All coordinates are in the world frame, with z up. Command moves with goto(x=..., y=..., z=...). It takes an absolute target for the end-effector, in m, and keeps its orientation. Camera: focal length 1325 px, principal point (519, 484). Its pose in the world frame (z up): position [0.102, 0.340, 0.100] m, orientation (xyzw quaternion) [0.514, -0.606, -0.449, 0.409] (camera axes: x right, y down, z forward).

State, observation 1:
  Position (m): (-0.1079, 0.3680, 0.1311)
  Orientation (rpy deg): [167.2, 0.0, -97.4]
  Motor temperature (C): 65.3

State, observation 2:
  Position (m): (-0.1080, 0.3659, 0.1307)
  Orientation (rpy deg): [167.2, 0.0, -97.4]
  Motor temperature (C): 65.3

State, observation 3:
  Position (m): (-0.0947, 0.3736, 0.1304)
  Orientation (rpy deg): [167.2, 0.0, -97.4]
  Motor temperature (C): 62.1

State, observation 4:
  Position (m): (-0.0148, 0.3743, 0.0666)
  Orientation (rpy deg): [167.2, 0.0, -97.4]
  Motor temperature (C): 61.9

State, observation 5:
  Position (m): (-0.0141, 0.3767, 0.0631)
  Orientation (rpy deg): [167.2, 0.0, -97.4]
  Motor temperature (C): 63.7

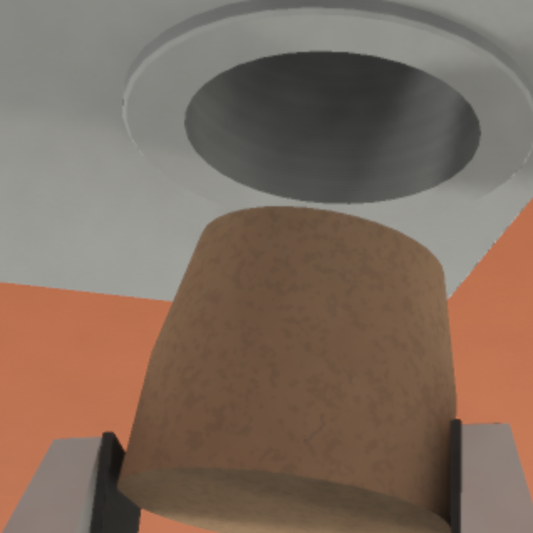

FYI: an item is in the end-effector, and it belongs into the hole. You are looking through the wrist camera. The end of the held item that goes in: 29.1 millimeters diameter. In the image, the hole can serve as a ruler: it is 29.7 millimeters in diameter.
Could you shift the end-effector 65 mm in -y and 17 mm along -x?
goto(x=-0.0311, y=0.3117, z=0.0631)
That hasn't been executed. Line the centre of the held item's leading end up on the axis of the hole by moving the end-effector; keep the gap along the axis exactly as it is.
goto(x=-0.0150, y=0.3759, z=0.0631)
